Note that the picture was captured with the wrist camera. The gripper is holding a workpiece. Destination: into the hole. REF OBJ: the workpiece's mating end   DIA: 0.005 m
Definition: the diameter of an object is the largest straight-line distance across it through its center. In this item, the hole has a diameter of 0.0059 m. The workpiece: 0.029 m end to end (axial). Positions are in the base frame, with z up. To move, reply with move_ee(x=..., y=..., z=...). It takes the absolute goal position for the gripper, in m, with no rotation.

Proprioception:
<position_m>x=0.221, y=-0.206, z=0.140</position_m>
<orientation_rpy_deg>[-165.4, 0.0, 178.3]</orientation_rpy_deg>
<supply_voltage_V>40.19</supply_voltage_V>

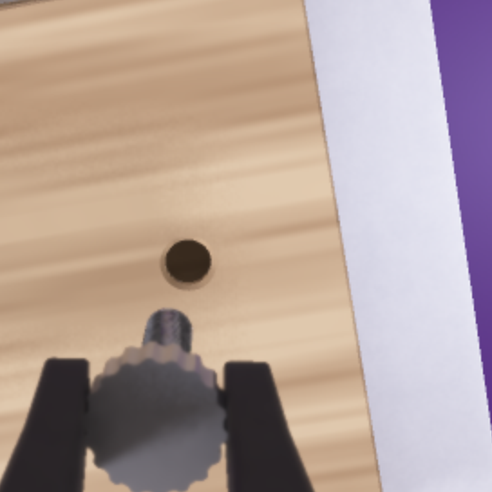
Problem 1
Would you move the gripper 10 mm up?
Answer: move_ee(x=0.221, y=-0.206, z=0.150)
